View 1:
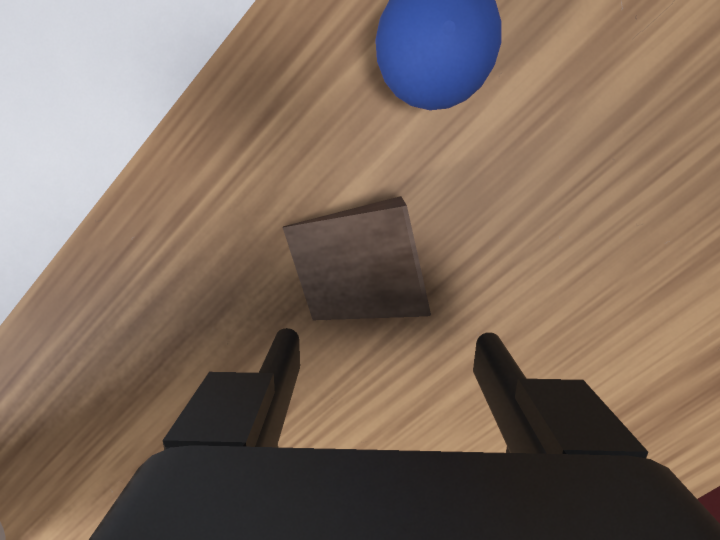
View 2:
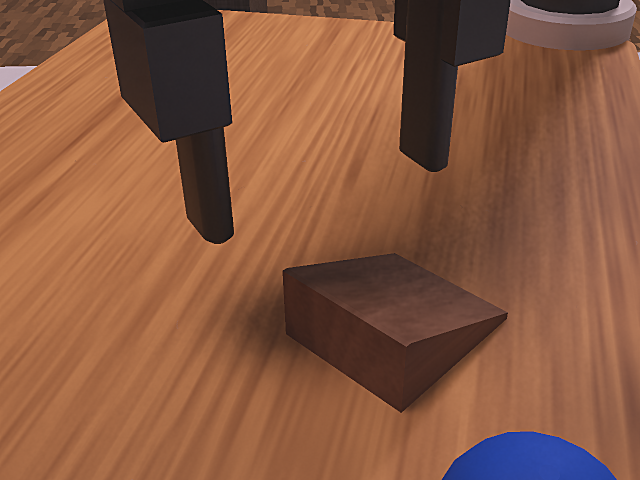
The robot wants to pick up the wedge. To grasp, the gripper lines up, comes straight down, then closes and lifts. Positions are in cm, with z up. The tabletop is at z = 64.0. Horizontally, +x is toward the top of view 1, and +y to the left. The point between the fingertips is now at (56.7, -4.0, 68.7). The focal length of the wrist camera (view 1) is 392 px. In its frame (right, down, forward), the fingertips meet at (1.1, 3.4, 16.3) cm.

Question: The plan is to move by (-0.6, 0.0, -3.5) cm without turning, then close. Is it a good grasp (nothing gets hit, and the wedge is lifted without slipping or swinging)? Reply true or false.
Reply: false

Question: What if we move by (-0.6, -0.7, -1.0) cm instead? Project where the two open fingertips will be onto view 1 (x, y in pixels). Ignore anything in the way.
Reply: (321, 349) and (483, 353)
